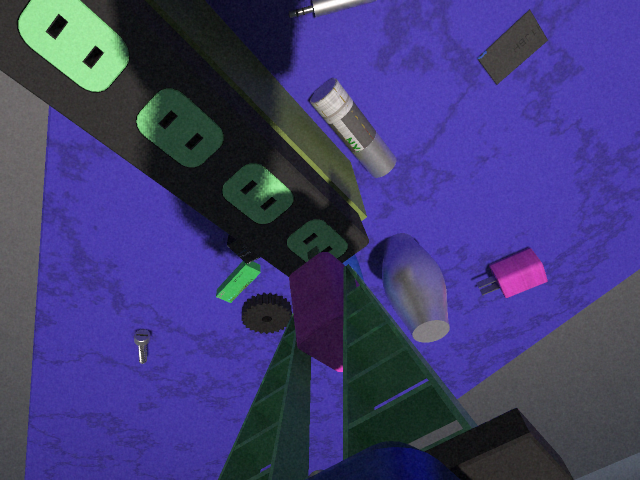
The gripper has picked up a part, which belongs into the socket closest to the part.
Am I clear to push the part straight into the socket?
Yes. It's lined up and straight, so push it straight in.

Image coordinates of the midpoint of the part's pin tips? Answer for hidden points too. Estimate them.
(320, 256)

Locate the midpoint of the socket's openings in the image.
(317, 245)

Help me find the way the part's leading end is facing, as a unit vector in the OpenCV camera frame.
[-0.15, -0.61, 0.78]

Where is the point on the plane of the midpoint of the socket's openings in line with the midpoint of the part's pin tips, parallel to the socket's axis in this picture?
(318, 245)

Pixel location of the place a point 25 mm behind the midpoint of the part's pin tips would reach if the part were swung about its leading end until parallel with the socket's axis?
(328, 290)
